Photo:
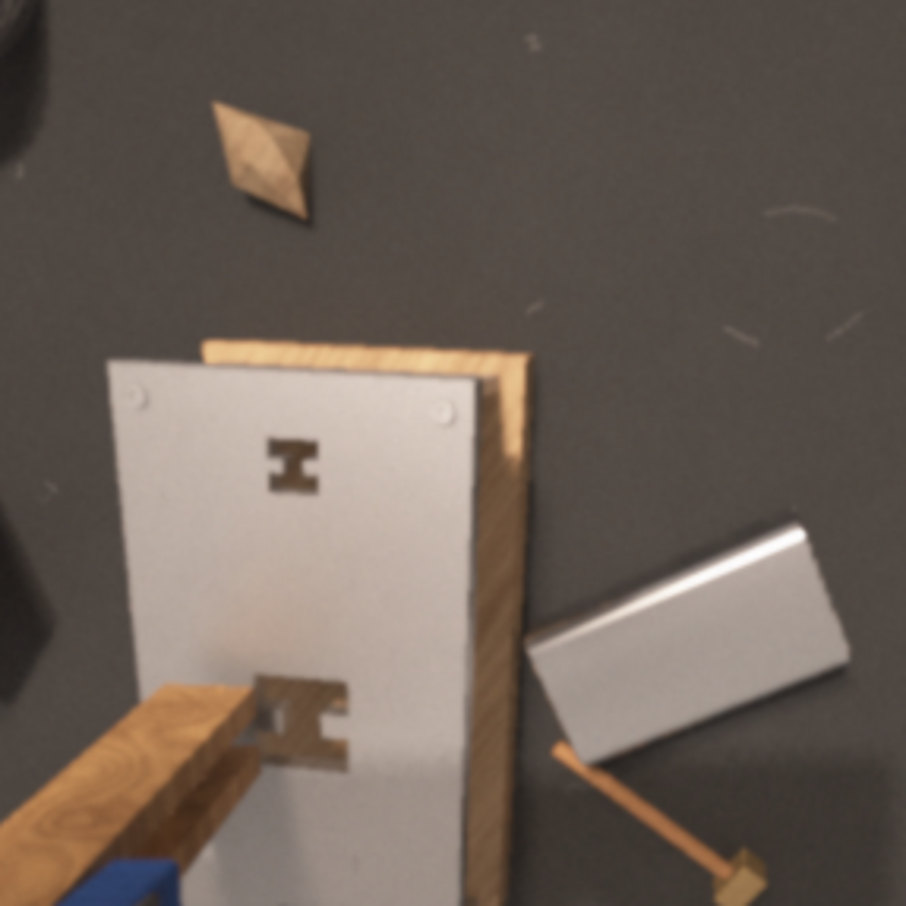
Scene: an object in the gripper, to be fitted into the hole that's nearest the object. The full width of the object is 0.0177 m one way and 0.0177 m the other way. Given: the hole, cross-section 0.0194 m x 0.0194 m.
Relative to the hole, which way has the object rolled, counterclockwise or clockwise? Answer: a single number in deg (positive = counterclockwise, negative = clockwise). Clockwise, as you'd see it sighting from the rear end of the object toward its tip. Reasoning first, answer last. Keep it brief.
Across its tip, its midline runs from [170, 726] to [257, 730]
Matched to the hole, that would run from [170, 725] to [257, 731]
So it's rolled about 2° counterclockwise
Answer: 2
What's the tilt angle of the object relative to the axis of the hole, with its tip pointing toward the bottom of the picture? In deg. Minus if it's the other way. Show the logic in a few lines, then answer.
Tip at [213, 728]
50 mm back along its center line: [112, 837]
If it were straight, that would be at [96, 832]
The difference has a component of 4.6 px toward the bottom of the picture
At about 5.84 px/mm, that's 4.6 / 5.84 = 0.8 mm
Its rear end leans asin(0.8 / 50) = 1° that way, so its tip points toward the top of the picture
Answer: -1
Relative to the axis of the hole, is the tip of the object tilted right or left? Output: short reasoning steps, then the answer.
Tip at [213, 728]
50 mm back along its center line: [112, 837]
If it were straight, that would be at [96, 832]
The difference has a component of 15.2 px right
At about 5.96 px/mm, that's 15.2 / 5.96 = 2.6 mm
Its rear end leans asin(2.6 / 50) = 3° that way, so its tip points left
Answer: Left
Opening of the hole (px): [301, 724]
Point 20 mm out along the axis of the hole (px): [269, 759]
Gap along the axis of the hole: 8.5 mm
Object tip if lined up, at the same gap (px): [288, 738]
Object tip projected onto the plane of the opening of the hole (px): [229, 714]
